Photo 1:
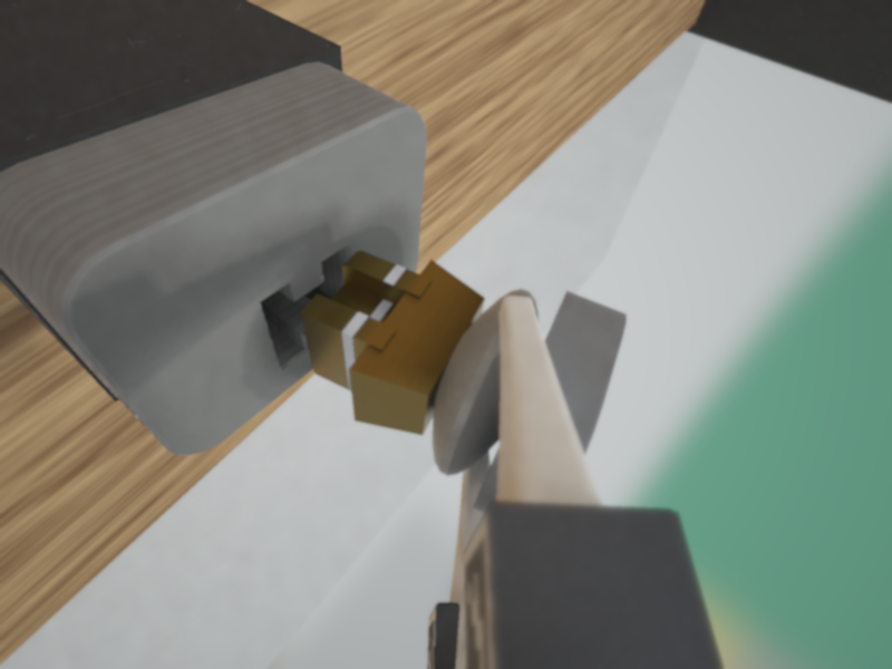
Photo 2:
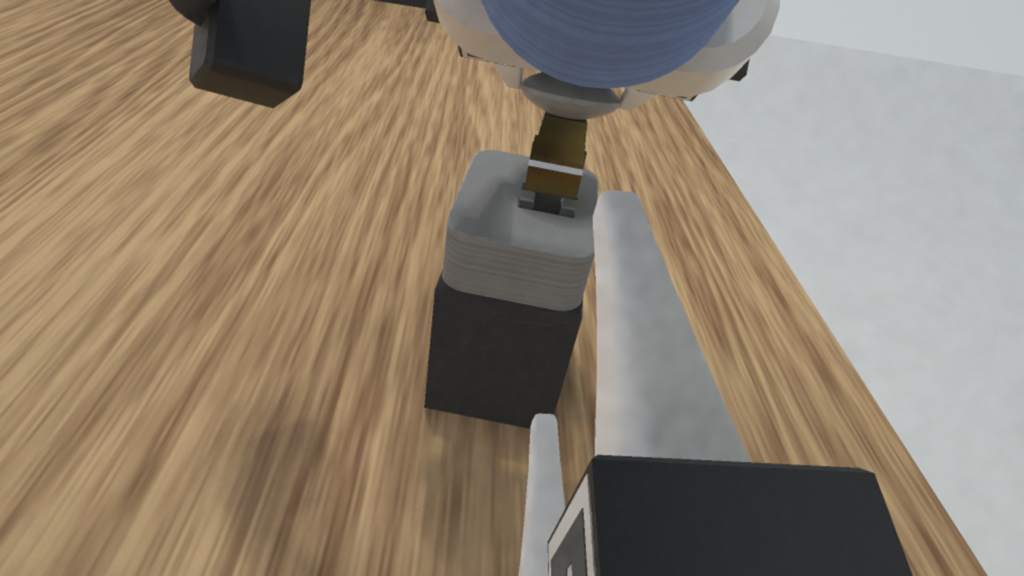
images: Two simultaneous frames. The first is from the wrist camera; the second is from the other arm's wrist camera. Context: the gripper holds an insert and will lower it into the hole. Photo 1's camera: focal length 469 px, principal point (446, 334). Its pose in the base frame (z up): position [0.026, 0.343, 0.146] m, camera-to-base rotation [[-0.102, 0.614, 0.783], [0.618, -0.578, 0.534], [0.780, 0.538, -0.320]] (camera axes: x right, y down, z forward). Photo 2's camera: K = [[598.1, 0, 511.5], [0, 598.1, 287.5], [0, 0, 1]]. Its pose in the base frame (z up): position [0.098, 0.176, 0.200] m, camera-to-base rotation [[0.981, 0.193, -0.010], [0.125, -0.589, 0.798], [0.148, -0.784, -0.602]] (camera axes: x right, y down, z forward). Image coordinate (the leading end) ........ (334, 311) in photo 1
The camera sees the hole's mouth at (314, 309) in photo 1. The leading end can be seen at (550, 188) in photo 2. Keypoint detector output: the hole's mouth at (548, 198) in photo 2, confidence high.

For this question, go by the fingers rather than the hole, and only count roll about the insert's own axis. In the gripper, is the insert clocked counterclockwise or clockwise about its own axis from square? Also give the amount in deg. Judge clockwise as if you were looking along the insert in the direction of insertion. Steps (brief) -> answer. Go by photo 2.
Across its leading end, its midline runs from (526, 183) to (575, 193)
Square in the fingers, that would run from (526, 183) to (575, 193)
So it's rolled about 0°
=> 0°

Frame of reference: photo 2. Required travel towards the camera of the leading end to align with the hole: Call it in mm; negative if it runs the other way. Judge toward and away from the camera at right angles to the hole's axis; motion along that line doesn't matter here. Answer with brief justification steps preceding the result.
Photo 2: leading end at (550, 188), hole at (548, 198)
Photo 1: leading end at (334, 311), hole at (314, 309)
Let g be the gap along the axis, d the offset away from photo 2's camera, and s the offset to the right in photo 2
s ≈ 0.0 mm
In photo 2 it looks 4.0 mm out along the axis: 0.88 g + 0.47 d = 4.0
In photo 1 it looks -2.1 mm across the axis (down is positive): -0.88 d + 0.47 s = -2.1
Solving: g = 3.3 mm, d = 2.4 mm
=> 2.4

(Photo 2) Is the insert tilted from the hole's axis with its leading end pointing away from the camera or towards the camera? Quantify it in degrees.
Towards, 13°
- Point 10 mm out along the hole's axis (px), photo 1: (348, 335)
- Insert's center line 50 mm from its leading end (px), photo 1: (560, 413)
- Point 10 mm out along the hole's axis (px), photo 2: (553, 175)
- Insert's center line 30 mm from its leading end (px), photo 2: (567, 108)
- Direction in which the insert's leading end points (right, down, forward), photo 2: [-0.17, 0.90, 0.40]
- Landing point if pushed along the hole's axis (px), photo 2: (549, 195)
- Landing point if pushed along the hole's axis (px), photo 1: (323, 303)

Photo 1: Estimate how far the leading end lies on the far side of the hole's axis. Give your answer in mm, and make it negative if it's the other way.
1.2

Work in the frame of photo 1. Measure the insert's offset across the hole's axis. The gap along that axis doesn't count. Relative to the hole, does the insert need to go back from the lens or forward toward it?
Forward toward the lens, 1.2 mm.
